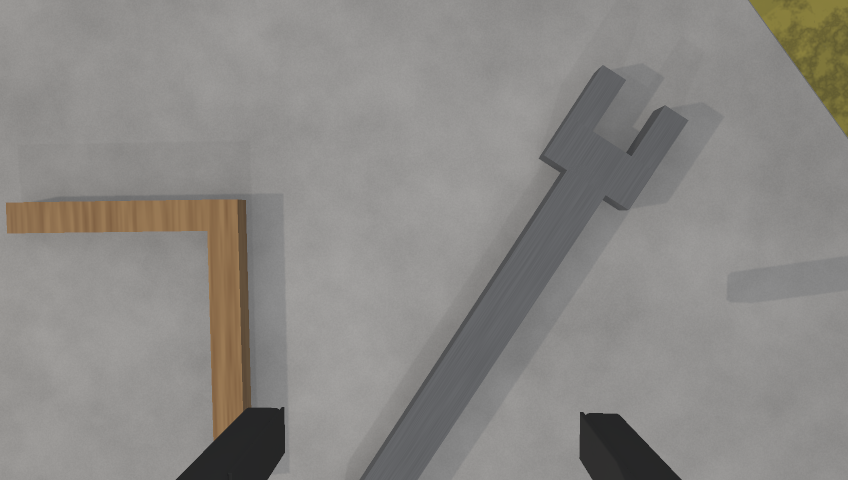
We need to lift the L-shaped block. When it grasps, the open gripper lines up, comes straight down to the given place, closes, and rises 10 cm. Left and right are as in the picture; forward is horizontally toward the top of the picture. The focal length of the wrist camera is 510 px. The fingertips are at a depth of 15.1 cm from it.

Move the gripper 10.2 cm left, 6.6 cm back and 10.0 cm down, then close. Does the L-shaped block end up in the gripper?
Yes

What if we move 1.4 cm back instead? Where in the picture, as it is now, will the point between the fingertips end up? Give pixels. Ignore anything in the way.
(431, 477)

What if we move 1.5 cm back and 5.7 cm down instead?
(432, 410)

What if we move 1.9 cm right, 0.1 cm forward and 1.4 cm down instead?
(491, 410)

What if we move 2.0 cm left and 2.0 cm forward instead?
(364, 363)

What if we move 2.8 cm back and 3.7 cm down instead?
(431, 464)

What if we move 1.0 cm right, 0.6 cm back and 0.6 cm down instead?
(465, 443)

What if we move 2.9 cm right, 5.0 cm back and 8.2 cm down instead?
(496, 466)
